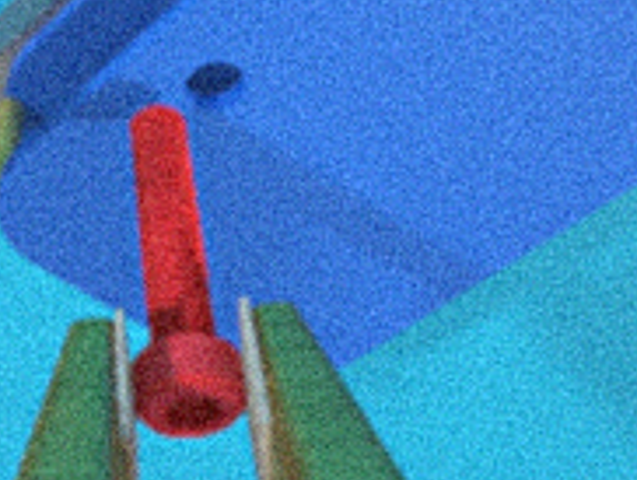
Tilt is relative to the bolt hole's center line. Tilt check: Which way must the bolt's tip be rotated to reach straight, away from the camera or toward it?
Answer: The tip must be rotated 5° away from the camera.
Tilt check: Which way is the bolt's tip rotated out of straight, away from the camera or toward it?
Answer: The tip is rotated 5° toward the camera.
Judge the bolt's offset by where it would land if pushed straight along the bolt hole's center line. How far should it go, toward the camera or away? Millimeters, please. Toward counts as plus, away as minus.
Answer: +1 mm
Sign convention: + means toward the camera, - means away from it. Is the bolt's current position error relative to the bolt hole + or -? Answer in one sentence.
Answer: The error is -.
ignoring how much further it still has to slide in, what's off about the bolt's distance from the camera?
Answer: it's too far
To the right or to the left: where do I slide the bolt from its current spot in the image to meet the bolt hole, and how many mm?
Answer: To the right, 9 mm
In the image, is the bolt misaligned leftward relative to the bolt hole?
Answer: Yes
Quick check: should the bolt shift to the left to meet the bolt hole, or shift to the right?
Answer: It should shift to the right.
